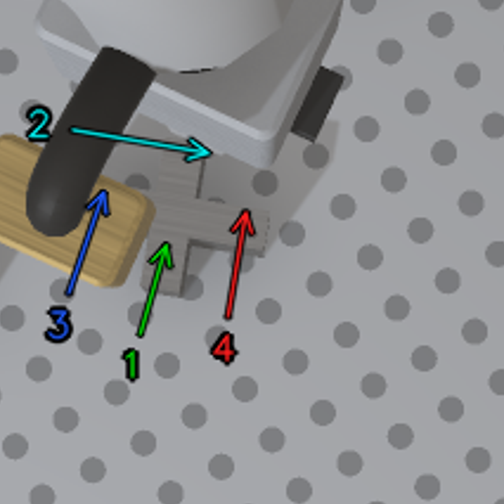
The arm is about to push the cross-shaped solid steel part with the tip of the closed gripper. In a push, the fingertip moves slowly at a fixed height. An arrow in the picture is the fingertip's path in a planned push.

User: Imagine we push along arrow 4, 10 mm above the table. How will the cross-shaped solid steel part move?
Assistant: It slides, and turns counterclockwise by about 35° (seen from above).
